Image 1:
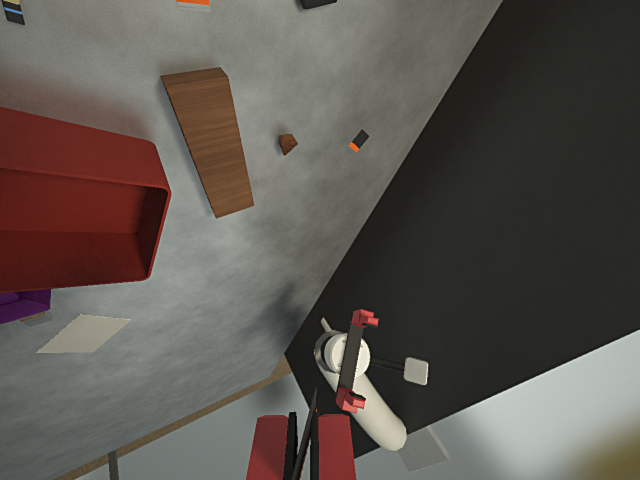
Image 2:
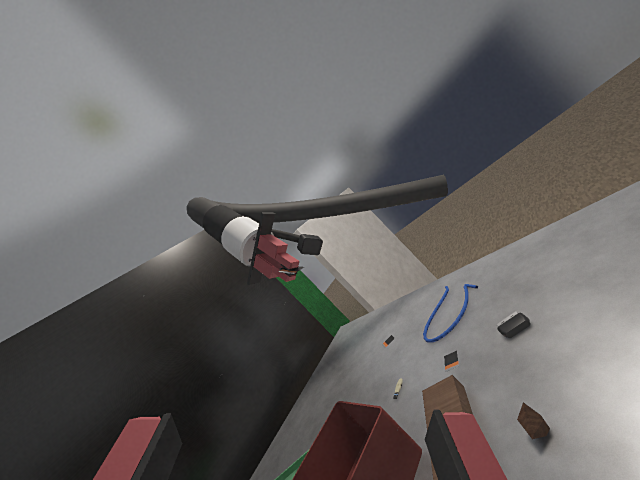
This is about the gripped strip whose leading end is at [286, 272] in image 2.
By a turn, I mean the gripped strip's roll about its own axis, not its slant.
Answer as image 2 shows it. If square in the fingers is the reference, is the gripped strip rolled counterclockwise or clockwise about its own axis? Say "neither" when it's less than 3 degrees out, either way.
counterclockwise
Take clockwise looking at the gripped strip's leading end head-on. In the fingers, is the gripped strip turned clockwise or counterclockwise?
counterclockwise
